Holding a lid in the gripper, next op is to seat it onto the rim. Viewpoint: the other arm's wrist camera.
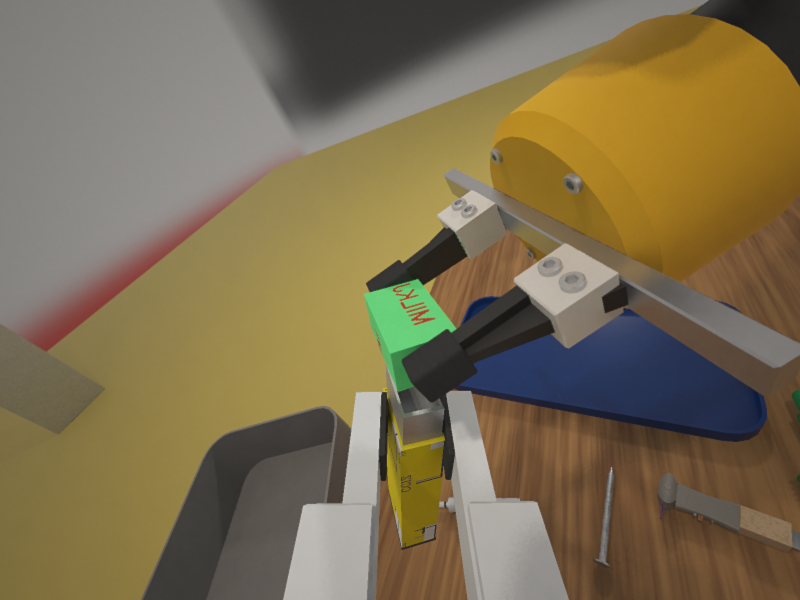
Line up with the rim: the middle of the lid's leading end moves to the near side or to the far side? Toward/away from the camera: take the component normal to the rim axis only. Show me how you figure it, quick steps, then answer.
Leading end at (411, 348), rim at (412, 383)
Gap along the axis ≈ 20.4 mm
Pushed straight on, it lands at (411, 388)
Its miss has a component of 4.7 px to the near side
Scale that way ≈ 2.02 px/mm
Offset = 4.7 / 2.02 = 2.3 mm
Answer: far side
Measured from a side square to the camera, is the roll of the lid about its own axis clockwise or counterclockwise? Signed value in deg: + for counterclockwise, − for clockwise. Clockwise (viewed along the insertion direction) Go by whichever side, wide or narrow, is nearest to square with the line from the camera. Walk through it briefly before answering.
Across its leading end, its midline runs from (383, 357) to (439, 339)
Square to the camera, that would run from (382, 352) to (441, 343)
So it's rolled about 14° counterclockwise
Answer: +14
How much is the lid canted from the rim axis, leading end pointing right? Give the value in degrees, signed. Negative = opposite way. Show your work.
Leading end at (411, 348)
10 mm back along its center line: (408, 325)
If it were straight, that would be at (411, 325)
The difference has a component of 3.6 px left
At about 3.05 px/mm, that's 3.6 / 3.05 = 1.2 mm
Its tail end leans asin(1.2 / 10) = 7° that way, so its leading end points right
Answer: +7
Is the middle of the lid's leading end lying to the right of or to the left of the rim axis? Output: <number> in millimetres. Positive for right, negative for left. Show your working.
Leading end at (411, 348), rim at (412, 383)
Gap along the axis ≈ 20.4 mm
Pushed straight on, it lands at (411, 388)
Its miss has a component of 1.6 px left
Scale that way ≈ 2.62 px/mm
Offset = 1.6 / 2.62 = 0.6 mm
Answer: -0.6
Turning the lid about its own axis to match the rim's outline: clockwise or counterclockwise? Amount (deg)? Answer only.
3° clockwise
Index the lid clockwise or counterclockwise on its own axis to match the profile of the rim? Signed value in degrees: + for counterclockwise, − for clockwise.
-3
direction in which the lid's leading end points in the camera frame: [0.13, 0.82, 0.55]
